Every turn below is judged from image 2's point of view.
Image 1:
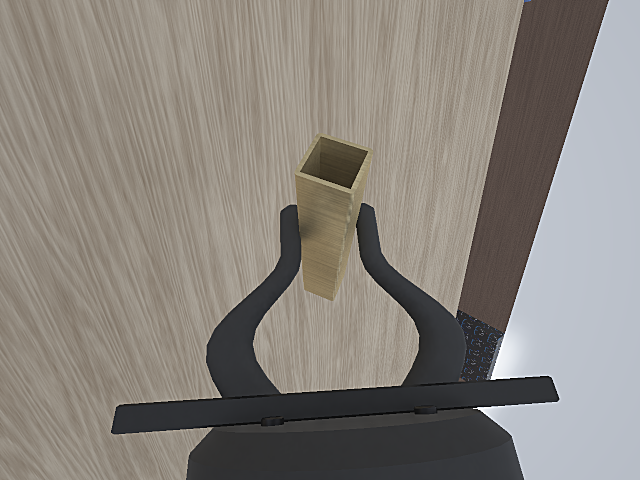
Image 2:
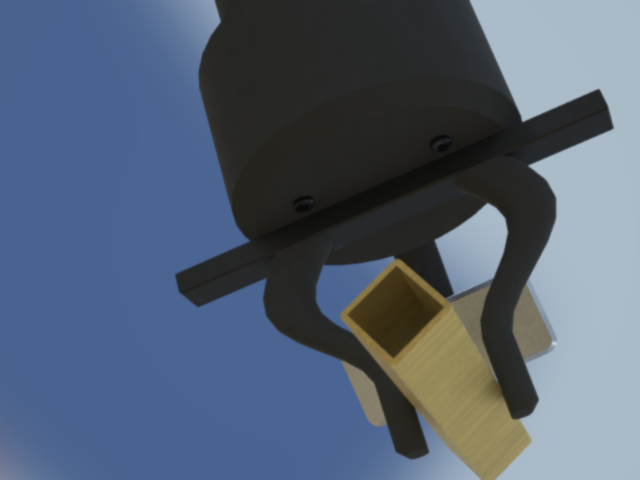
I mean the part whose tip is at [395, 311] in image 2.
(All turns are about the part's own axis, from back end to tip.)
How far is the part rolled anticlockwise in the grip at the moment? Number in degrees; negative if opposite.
26.4
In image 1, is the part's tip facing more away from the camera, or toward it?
Away
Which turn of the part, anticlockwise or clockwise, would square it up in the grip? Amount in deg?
Clockwise, 26.4 degrees
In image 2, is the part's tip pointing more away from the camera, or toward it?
Toward
